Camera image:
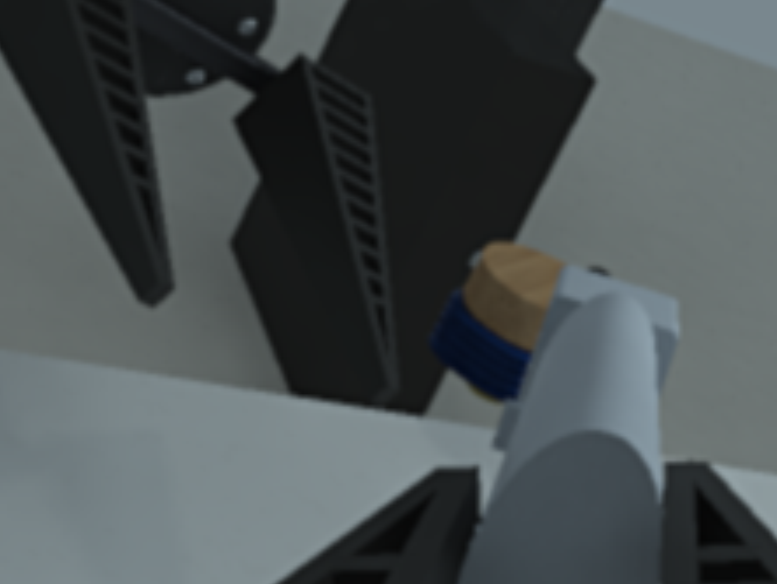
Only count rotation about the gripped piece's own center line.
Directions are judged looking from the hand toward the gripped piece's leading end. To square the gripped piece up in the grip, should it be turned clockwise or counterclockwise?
Counterclockwise
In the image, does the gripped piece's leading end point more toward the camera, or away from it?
Away
